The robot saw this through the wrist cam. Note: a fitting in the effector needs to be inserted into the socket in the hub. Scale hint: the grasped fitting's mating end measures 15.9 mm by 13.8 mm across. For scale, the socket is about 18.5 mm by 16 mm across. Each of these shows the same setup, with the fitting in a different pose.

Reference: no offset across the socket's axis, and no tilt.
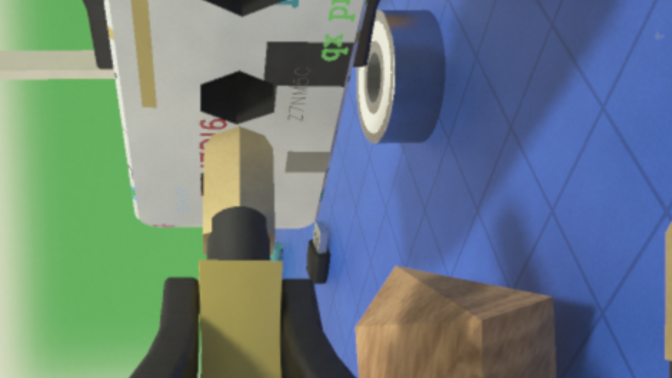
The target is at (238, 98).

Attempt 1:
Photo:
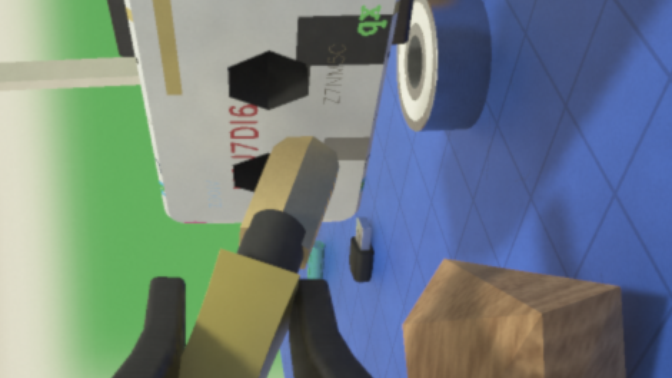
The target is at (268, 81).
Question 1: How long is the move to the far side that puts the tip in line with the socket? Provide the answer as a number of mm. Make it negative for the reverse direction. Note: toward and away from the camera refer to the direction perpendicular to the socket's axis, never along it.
-12.6

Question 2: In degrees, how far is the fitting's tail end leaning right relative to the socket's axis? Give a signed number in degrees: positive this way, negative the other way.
-20

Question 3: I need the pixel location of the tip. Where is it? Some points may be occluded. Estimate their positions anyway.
(309, 153)

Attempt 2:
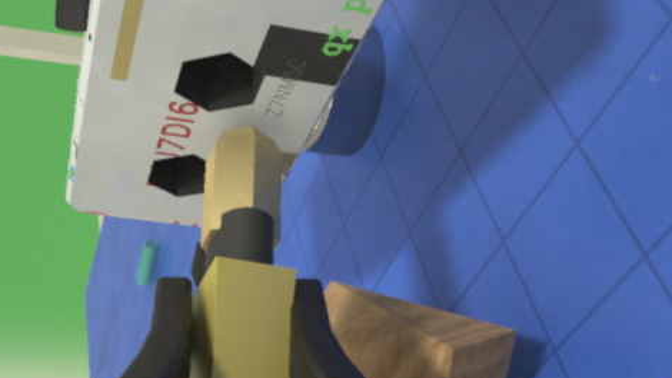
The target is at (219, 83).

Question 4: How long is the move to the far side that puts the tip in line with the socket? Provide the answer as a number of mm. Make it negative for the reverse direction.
-15.1

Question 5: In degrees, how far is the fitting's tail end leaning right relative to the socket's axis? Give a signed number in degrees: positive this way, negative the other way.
-2

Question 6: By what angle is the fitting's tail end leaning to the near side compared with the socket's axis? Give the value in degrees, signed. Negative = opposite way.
0

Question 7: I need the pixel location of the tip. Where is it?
(244, 143)
